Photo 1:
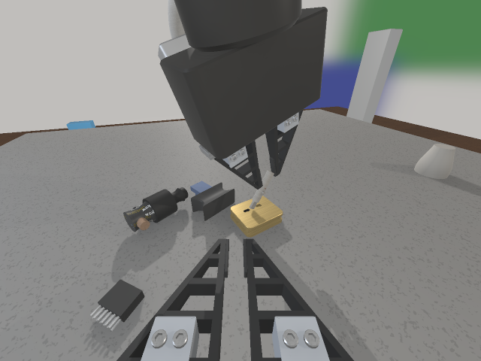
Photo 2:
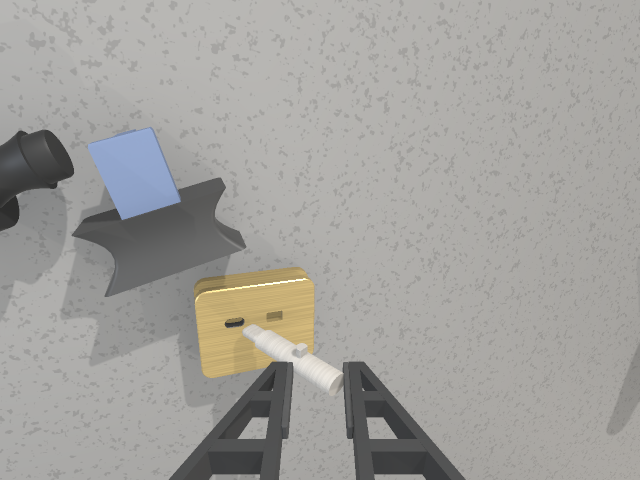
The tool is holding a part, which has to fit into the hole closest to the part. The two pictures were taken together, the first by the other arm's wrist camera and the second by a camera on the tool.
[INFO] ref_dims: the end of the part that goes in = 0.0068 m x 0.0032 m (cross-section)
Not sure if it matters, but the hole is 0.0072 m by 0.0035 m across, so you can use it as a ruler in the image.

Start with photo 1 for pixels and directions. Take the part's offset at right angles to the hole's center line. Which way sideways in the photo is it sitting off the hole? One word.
right
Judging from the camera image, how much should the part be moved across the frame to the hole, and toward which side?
5.1 mm toward the left
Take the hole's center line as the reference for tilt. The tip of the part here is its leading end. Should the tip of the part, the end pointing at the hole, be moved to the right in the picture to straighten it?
Yes
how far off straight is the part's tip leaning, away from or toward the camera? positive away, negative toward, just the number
-18°
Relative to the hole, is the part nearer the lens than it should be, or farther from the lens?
Farther
